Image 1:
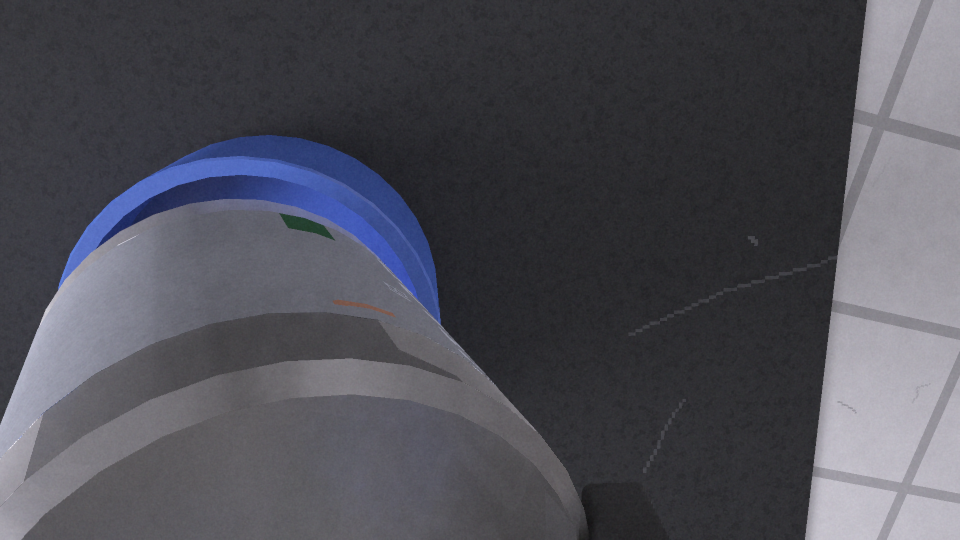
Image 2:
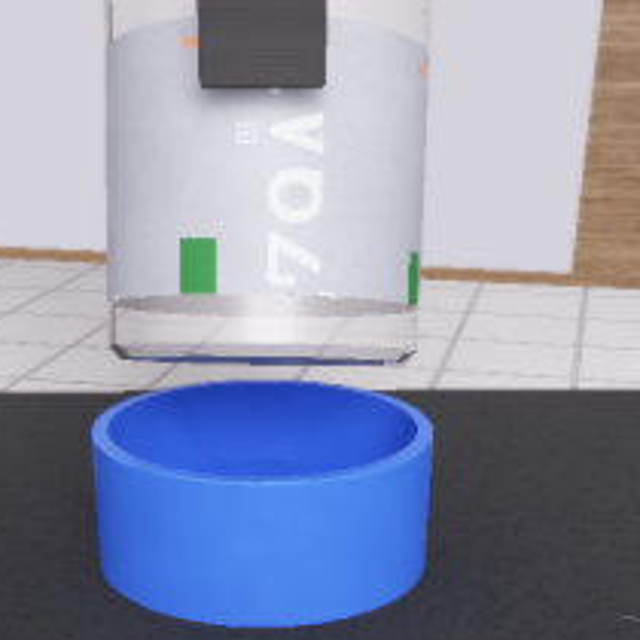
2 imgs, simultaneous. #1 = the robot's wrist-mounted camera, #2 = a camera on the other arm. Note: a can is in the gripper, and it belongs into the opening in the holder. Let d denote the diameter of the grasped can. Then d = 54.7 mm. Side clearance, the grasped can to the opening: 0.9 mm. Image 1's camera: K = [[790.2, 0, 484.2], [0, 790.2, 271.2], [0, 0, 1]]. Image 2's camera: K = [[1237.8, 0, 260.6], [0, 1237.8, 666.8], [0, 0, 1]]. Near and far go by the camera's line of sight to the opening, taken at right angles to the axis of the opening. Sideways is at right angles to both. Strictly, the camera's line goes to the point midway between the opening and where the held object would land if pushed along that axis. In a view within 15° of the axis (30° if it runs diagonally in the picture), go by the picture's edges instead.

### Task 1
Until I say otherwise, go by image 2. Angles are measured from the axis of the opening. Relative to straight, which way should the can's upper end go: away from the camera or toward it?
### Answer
Its upper end should go toward the camera.
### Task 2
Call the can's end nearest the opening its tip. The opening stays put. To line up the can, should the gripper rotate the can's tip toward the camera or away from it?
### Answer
Rotate the tip 16° away from the camera.
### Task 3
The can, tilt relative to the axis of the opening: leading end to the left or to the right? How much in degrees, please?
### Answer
1 degree left
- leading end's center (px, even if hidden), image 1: (238, 375)
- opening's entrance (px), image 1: (252, 345)
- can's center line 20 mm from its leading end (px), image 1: (252, 438)
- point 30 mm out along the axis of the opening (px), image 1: (207, 434)
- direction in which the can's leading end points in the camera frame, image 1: [-0.36, -0.29, 0.89]
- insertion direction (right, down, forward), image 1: [-0.09, -0.29, 0.95]
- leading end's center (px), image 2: (262, 361)
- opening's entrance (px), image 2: (262, 424)
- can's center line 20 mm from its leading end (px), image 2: (264, 243)
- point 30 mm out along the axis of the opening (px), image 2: (262, 253)
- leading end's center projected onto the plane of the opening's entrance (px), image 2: (262, 424)
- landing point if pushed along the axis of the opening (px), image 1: (252, 345)
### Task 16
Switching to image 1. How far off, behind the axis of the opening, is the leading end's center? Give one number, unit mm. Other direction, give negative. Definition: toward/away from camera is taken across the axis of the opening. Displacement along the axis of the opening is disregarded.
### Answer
0.0
